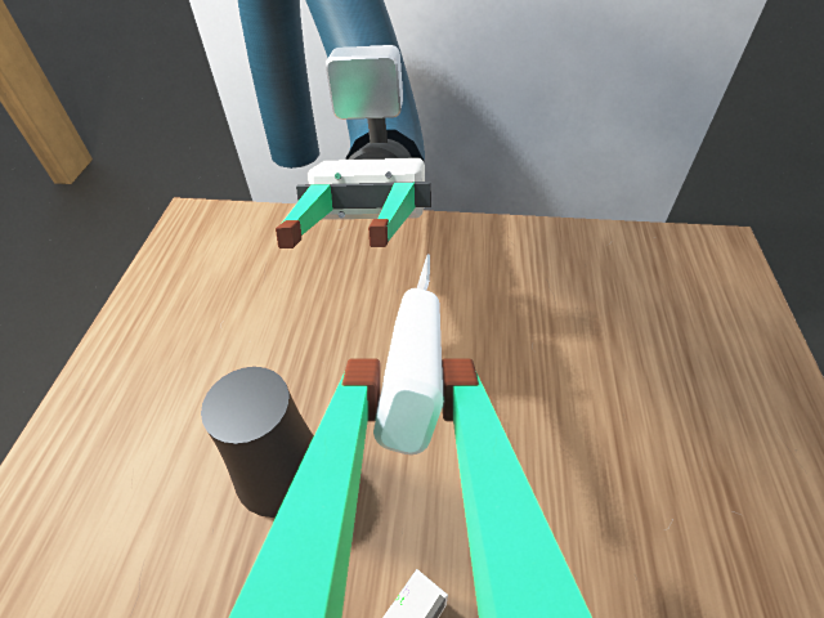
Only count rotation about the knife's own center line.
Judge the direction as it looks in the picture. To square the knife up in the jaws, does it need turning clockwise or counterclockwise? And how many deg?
16° counterclockwise
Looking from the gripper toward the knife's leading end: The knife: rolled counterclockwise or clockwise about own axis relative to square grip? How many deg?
16° clockwise
